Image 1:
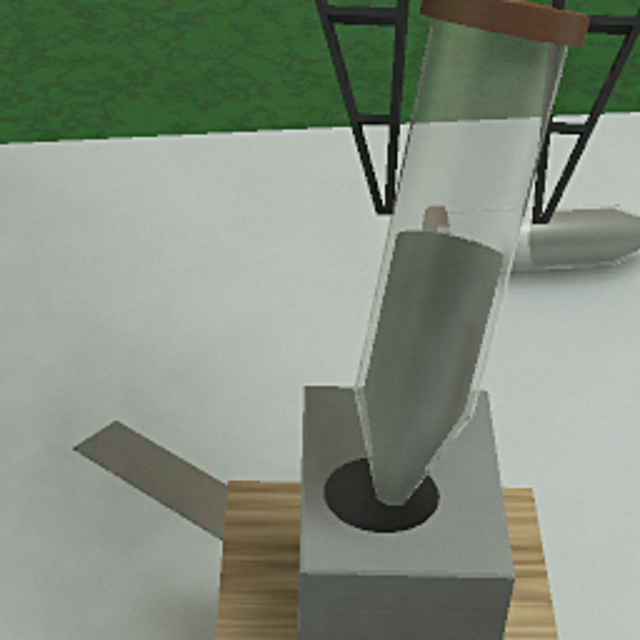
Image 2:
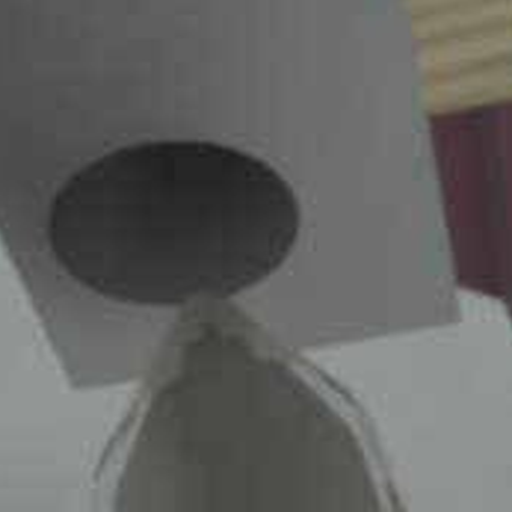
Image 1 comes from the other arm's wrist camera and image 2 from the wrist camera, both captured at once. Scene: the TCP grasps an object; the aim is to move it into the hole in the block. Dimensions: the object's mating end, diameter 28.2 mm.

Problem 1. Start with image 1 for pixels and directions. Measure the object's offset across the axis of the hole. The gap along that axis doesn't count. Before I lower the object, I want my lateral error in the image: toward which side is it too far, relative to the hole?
The right.
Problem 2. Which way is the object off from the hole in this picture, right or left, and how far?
Right, 2 mm
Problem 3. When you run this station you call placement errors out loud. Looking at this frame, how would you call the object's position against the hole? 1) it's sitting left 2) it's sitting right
2
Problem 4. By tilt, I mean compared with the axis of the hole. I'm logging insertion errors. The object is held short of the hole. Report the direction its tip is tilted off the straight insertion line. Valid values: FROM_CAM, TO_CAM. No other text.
TO_CAM
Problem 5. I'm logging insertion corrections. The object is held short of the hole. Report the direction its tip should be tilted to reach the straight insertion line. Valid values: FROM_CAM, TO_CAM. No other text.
FROM_CAM
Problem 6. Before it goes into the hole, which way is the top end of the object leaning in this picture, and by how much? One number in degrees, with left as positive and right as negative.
-7°
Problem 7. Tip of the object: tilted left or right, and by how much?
Left by 7°
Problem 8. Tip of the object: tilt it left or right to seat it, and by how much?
Right by 7°
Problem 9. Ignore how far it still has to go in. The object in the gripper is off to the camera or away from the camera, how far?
To the camera, 9 mm.
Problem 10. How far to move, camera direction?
9 mm away from the camera.
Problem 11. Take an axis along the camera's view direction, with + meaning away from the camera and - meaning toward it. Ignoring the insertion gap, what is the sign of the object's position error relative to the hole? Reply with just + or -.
-
